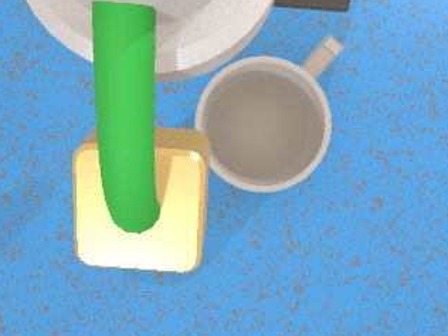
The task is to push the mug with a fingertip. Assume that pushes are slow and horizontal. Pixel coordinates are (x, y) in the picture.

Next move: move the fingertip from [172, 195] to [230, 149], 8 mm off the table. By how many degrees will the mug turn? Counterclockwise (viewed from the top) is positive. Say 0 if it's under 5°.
0

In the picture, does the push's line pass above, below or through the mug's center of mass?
Through it

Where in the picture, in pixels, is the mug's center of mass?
[265, 119]

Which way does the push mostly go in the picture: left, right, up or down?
right
